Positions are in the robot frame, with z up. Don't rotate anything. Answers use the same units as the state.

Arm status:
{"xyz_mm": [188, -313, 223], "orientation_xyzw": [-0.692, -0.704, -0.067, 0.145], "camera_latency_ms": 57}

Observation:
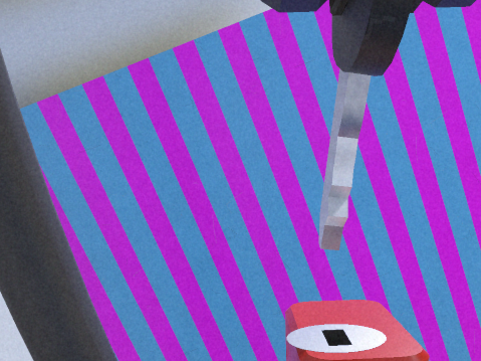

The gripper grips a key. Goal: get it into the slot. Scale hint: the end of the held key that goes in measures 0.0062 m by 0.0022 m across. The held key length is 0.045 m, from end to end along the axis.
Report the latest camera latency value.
57 ms

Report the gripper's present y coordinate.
-313 mm

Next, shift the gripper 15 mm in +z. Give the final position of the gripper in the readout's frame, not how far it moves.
[188, -313, 238]
